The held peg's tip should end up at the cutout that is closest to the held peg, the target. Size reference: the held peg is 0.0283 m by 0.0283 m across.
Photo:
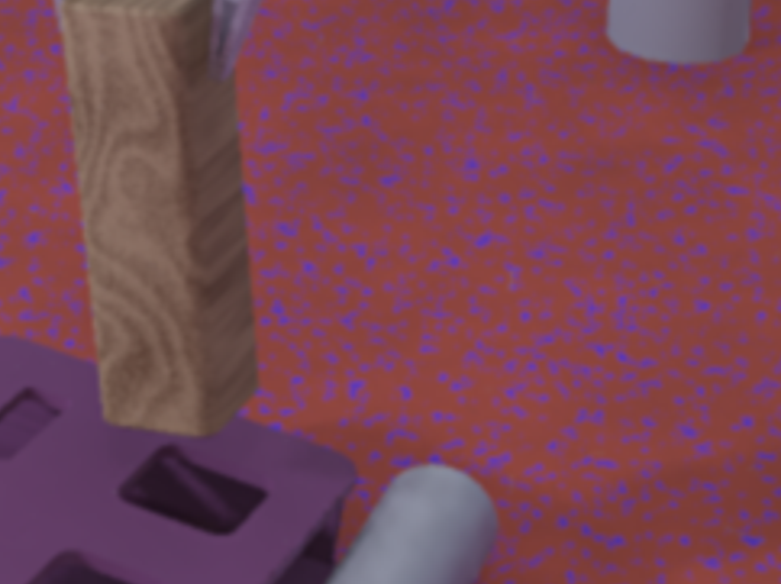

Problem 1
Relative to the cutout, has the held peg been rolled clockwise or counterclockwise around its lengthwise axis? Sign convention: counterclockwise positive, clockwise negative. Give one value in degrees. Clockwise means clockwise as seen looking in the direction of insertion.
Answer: 1
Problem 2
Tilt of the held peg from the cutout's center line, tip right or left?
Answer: Right
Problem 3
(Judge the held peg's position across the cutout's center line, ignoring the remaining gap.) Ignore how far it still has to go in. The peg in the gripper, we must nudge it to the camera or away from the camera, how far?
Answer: To the camera, 4.7 mm.
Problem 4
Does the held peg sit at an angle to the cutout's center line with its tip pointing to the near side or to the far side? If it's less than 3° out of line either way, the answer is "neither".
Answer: Near side
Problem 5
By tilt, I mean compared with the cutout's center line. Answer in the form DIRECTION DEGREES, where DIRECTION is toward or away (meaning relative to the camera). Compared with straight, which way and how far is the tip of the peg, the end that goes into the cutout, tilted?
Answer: toward 4
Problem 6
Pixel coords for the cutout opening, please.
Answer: (196, 488)
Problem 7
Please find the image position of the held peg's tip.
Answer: (182, 405)
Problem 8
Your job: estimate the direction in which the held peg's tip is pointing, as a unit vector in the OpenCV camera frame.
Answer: [0.05, 0.88, 0.48]
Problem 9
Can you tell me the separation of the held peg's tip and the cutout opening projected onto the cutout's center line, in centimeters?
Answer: 1.80
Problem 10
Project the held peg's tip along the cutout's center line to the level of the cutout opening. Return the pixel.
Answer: (173, 473)
